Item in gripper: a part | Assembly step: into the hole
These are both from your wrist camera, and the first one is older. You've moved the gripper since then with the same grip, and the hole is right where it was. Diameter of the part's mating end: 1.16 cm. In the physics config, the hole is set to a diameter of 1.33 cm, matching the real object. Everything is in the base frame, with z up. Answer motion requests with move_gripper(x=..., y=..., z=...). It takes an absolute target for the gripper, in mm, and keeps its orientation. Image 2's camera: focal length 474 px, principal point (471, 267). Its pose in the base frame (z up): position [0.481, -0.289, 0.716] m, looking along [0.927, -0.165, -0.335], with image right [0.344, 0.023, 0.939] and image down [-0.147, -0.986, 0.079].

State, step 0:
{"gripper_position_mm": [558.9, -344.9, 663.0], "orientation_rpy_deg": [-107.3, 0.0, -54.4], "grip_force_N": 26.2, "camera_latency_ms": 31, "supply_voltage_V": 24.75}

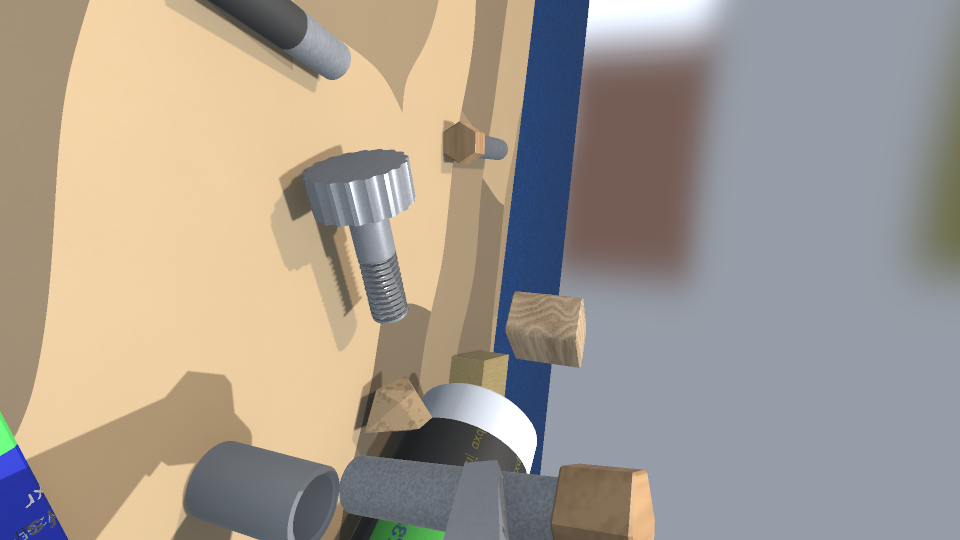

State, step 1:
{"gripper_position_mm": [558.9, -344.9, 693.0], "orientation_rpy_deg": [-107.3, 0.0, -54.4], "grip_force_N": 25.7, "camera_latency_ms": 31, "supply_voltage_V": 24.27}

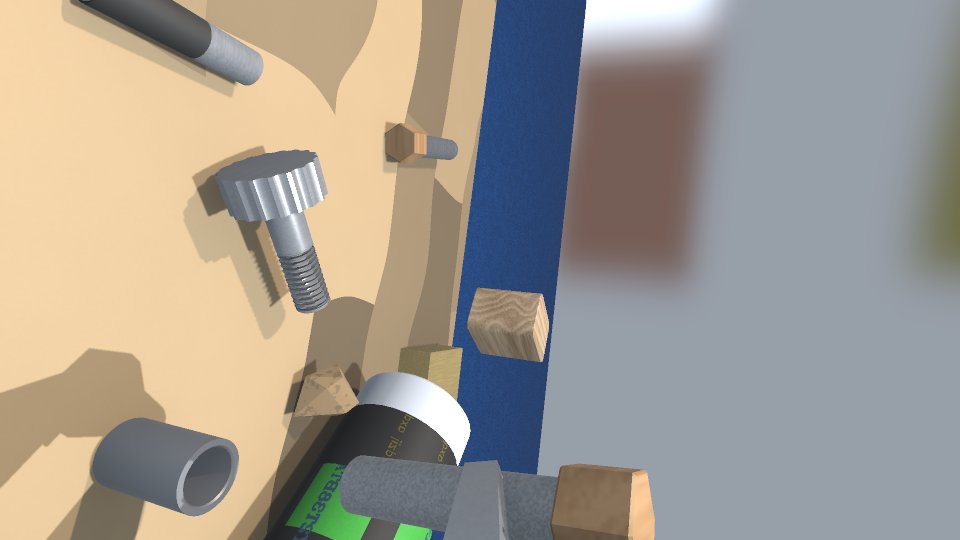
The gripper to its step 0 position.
move_gripper(x=558.9, y=-344.9, z=663.0)

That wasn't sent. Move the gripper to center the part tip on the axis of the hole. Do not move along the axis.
move_gripper(x=553.8, y=-349.1, z=693.0)
